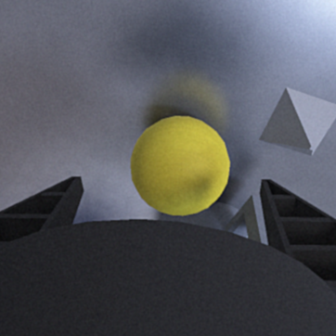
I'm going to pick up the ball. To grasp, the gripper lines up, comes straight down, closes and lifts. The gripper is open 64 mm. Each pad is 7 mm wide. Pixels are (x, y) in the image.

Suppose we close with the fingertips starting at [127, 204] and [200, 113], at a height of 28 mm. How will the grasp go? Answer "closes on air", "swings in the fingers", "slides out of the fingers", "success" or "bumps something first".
success
